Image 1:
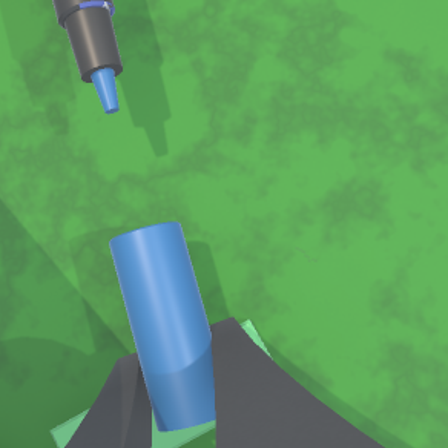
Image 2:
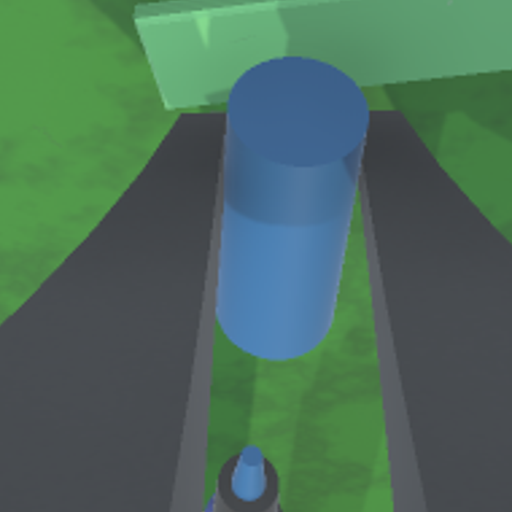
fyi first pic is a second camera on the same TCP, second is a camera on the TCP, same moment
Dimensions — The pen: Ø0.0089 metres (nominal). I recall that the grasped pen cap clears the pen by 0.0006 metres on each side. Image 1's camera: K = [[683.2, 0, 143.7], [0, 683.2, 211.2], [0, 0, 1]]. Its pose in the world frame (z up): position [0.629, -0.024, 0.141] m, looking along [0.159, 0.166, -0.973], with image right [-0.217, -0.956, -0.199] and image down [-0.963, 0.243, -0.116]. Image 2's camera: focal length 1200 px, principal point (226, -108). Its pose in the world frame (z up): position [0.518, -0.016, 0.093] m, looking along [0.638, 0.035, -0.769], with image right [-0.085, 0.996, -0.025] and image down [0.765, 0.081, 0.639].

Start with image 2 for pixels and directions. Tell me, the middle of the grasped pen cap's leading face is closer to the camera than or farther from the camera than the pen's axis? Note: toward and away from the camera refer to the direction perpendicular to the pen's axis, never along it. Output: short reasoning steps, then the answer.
Image 2: leading end at (274, 305), pen at (251, 455)
Image 1: leading end at (144, 232), pen at (112, 111)
Let g be the gap along the axis, d the offset away from image 2's camera, and s the offset to the right in image 2
s ≈ 0.6 mm
In image 2 it looks 16.4 mm out along the axis: 0.43 g + 0.9 d = 16.4
In image 1 it looks 23.6 mm out along the axis: 0.95 g + 0.31 d + 0.02 s = 23.6
Solving: g = 22.4 mm, d = 7.5 mm
=> Farther
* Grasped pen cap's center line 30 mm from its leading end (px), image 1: (186, 388)
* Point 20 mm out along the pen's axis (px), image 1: (140, 213)
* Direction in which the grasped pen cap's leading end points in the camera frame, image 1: [-0.26, -0.95, 0.17]
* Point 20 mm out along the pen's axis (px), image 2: (261, 374)
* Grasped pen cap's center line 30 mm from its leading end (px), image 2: (293, 145)
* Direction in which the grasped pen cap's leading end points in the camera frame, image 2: [-0.04, 0.77, 0.64]
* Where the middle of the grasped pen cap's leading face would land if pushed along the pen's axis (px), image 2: (262, 398)
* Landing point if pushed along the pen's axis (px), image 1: (114, 123)
